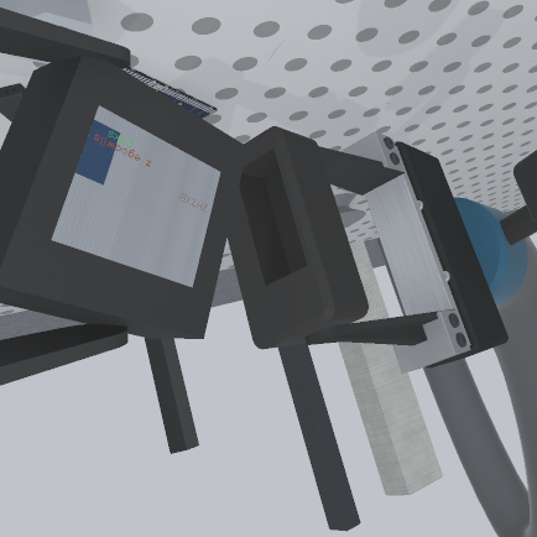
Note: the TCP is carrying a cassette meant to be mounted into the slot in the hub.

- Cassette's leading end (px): (199, 239)
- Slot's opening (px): (269, 216)
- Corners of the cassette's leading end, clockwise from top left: (196, 159), (247, 147), (204, 338), (148, 338)
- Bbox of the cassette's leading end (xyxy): [148, 147, 247, 338]
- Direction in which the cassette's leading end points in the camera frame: [0.54, 0.39, 0.74]
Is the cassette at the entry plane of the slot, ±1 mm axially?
No
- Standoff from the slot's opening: 5.64 cm
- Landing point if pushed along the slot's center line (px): (352, 253)
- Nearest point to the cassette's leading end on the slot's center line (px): (104, 190)
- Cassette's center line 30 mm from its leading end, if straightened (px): (49, 227)
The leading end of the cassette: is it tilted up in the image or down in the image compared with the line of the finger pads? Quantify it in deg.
Down, 22°
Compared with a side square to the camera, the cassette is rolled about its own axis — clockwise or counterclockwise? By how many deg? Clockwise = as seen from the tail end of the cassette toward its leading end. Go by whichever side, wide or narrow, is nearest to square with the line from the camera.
Counterclockwise, 19°
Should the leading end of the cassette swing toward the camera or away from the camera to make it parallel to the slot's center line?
Away
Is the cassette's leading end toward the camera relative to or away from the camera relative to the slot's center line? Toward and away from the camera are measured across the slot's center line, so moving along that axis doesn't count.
Toward
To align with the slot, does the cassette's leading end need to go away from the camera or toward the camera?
Away
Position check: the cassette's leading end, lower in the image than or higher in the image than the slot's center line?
Lower
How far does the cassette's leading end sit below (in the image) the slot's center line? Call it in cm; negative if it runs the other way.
0.76
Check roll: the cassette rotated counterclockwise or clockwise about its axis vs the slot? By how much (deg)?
Clockwise, 19°
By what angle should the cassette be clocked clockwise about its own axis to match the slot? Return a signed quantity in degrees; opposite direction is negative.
-19
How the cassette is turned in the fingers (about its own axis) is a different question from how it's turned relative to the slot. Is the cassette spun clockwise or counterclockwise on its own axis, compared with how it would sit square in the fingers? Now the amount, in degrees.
Counterclockwise, 8°
